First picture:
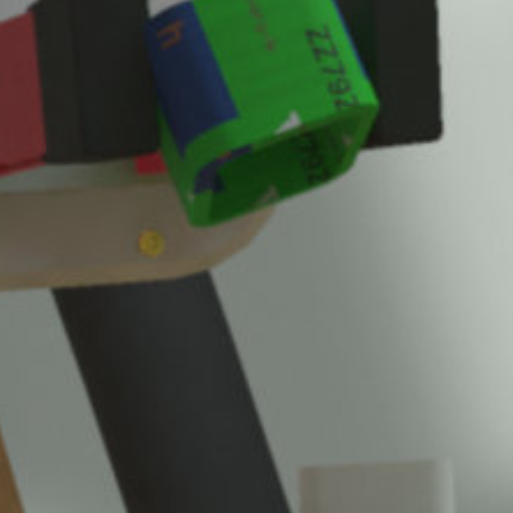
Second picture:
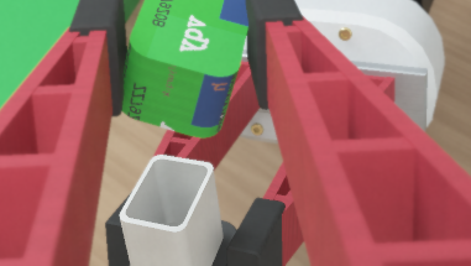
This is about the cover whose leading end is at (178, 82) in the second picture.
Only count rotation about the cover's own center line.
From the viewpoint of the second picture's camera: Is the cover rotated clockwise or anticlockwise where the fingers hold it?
clockwise

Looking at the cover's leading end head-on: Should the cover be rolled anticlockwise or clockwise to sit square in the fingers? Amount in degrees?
clockwise, 13.1 degrees
